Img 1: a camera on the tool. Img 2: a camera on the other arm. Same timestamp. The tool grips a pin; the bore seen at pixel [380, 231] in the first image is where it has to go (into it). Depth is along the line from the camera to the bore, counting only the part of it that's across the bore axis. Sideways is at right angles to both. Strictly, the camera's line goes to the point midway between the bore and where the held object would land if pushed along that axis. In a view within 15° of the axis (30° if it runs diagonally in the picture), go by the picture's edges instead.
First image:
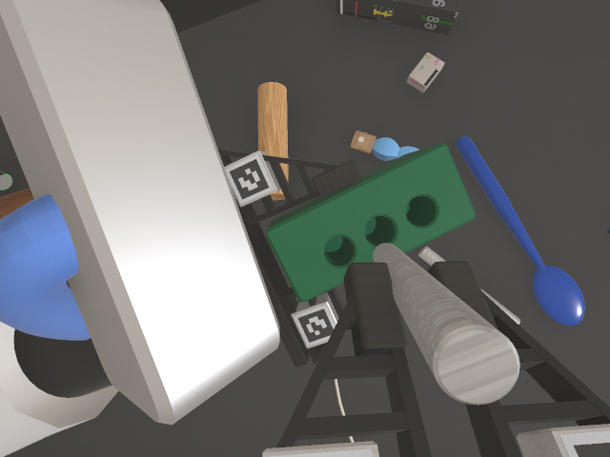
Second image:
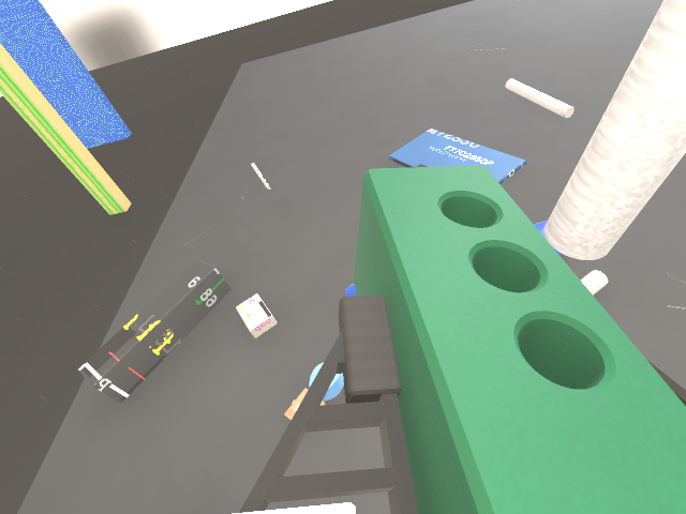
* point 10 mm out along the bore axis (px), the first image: [388, 235]
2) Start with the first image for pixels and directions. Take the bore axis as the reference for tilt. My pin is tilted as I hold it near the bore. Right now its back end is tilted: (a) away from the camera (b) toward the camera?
b
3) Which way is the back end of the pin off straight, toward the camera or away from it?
Toward the camera, by 9°.
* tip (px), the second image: [575, 238]
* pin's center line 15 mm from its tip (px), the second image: [630, 153]
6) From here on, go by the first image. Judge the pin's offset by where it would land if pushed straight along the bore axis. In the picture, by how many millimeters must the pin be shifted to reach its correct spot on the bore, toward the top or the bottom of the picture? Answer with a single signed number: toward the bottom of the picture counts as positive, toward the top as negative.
-6.1 mm
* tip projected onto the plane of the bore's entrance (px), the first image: [380, 251]
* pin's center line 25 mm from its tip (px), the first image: [398, 270]
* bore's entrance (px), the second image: [507, 264]
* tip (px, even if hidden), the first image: [386, 255]
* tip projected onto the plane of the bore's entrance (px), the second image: [553, 275]
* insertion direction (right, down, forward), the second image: [-0.04, 0.74, 0.68]
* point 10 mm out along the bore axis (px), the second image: [530, 216]
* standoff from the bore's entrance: 7.7 mm
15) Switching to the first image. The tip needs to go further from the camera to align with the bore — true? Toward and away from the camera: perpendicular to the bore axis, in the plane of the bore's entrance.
no
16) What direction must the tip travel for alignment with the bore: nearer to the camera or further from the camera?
nearer
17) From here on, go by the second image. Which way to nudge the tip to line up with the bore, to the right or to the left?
left
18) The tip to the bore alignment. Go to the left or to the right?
left
